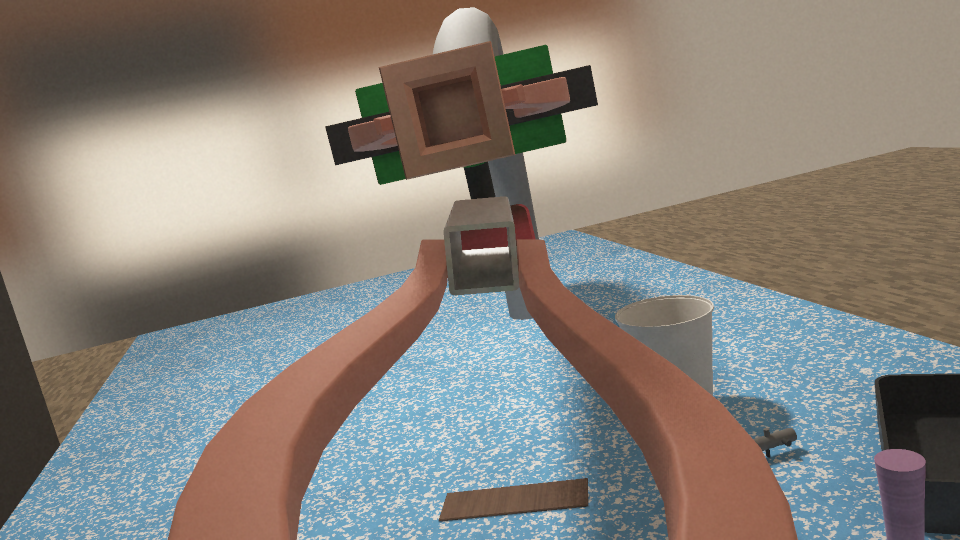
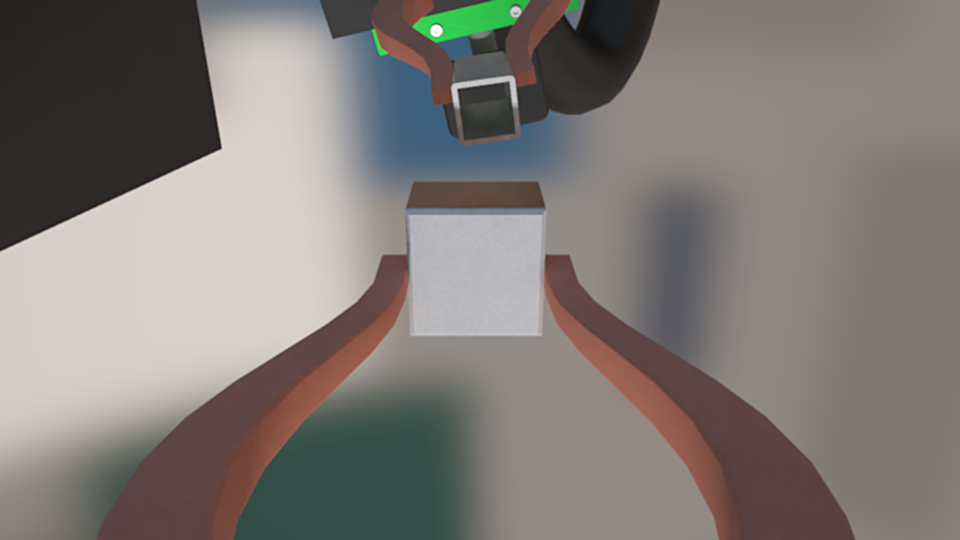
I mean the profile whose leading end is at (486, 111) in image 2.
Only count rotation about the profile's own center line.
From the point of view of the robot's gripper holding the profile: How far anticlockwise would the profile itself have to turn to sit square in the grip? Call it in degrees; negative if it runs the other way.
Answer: -5.0
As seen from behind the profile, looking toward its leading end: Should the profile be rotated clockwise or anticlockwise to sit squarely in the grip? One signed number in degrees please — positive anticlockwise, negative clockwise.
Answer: -5.0
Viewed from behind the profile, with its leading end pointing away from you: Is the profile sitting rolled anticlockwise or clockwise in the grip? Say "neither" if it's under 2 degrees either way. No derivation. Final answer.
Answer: anticlockwise
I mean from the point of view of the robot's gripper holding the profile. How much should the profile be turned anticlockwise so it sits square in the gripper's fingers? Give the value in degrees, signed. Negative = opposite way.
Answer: -5.0
